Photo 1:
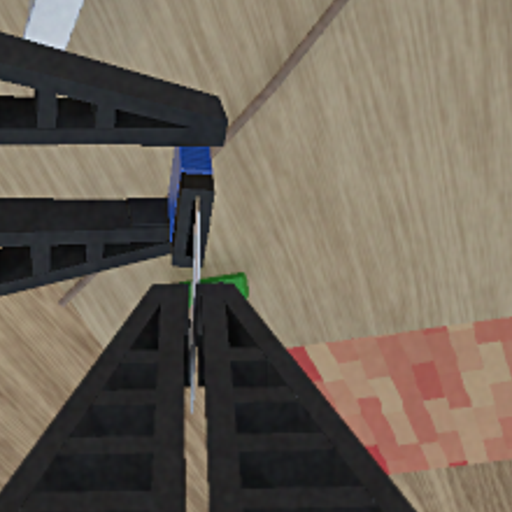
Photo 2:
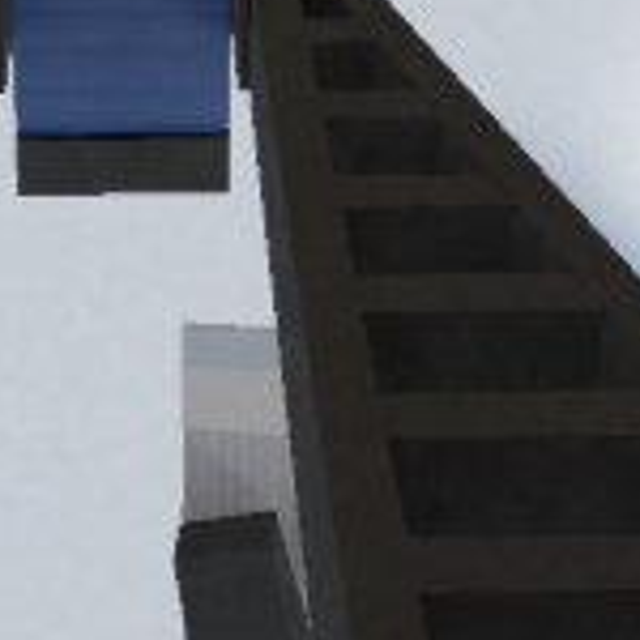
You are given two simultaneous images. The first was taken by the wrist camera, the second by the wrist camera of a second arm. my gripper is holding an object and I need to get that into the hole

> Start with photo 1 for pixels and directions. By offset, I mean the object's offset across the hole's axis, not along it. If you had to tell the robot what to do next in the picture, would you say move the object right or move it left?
I'd say move it left.
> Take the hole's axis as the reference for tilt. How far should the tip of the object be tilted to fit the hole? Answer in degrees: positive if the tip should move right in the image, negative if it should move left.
-4°
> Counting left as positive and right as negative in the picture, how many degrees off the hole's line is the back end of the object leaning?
4°
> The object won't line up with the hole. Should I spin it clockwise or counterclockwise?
Spin it 8° clockwise.
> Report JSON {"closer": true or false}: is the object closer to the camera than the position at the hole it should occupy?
{"closer": true}
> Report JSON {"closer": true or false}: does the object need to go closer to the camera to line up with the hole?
{"closer": false}
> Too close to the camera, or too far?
Too close.
